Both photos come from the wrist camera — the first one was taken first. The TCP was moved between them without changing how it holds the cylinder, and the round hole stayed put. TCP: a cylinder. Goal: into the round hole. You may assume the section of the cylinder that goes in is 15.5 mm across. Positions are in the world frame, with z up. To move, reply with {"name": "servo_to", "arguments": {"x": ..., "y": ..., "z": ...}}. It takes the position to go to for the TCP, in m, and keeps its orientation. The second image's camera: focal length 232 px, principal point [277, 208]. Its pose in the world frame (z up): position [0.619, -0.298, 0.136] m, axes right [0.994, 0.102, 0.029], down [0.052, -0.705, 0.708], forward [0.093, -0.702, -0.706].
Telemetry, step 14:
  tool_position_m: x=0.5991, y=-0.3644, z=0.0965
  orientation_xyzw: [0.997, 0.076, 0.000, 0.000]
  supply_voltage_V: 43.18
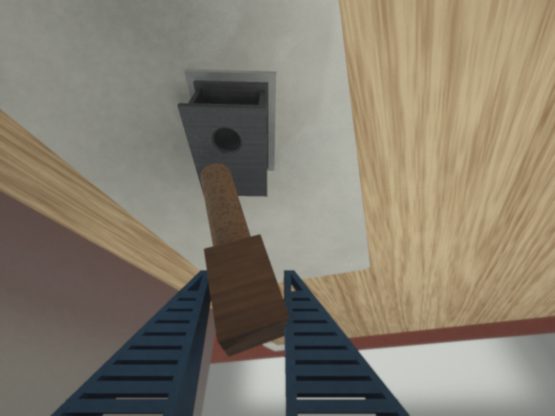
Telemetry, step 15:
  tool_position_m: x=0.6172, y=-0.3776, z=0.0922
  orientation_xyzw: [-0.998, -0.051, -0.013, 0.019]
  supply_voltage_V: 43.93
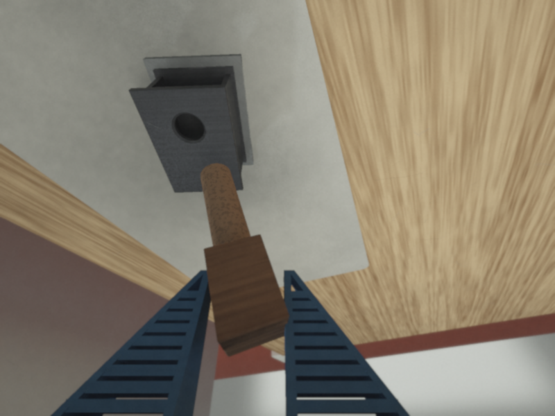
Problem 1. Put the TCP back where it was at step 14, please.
{"name": "servo_to", "arguments": {"x": 0.5991, "y": -0.3644, "z": 0.0965}}
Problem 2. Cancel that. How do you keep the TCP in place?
{"name": "servo_to", "arguments": {"x": 0.6172, "y": -0.3776, "z": 0.0922}}
